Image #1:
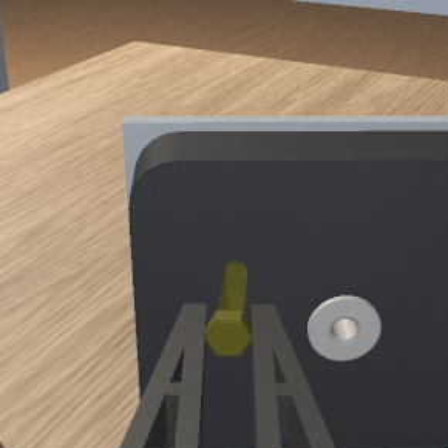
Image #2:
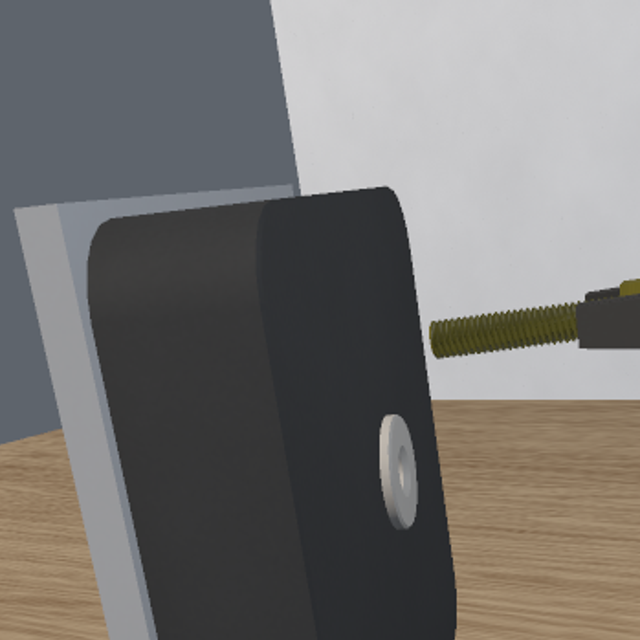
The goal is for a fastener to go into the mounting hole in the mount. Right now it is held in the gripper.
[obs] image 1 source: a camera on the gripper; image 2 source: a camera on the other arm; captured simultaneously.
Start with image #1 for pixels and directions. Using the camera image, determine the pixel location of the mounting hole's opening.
(344, 331)
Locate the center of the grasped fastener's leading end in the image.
(235, 272)
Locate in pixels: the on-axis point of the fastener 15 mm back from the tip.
(232, 305)
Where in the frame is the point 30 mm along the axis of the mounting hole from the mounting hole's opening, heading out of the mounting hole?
(366, 407)
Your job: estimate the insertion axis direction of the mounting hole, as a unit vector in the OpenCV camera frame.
[-0.03, -0.53, 0.85]
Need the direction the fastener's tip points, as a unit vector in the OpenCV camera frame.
[0.06, -0.49, 0.87]
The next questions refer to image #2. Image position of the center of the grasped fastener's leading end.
(434, 340)
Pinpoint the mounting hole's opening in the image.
(404, 471)
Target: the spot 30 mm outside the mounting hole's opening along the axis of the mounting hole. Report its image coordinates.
(600, 454)
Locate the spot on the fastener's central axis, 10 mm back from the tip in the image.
(511, 330)
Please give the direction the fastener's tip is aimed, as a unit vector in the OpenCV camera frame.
[-0.97, 0.09, 0.21]
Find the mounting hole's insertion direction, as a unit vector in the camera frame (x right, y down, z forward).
[-0.99, 0.08, 0.12]
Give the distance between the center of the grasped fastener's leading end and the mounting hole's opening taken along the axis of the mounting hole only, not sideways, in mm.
12
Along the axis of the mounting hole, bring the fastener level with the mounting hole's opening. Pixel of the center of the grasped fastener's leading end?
(341, 349)
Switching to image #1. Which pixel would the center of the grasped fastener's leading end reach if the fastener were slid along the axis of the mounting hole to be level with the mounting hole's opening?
(233, 246)
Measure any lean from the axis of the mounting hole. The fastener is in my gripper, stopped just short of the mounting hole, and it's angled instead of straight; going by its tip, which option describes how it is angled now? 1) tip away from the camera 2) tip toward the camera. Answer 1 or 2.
1
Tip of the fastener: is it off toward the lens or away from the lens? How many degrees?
Away from the lens, 3°
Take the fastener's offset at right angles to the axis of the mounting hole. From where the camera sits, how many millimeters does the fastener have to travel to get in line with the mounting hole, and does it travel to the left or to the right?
21 mm, to the right
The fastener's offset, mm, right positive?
-21 mm
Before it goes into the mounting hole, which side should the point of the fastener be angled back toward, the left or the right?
It should be angled back toward the left.
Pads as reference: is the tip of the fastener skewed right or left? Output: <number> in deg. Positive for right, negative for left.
+3
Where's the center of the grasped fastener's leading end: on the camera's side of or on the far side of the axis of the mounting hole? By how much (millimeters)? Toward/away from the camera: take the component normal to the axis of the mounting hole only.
28 mm to the camera's side
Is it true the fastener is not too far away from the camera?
Yes
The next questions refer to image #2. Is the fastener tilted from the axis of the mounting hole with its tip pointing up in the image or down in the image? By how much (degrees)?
1° down
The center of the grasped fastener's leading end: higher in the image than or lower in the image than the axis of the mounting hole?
Higher
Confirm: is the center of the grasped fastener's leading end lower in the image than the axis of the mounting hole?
No
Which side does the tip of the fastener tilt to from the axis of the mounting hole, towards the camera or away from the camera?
Away
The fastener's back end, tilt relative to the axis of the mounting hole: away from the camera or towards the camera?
Towards
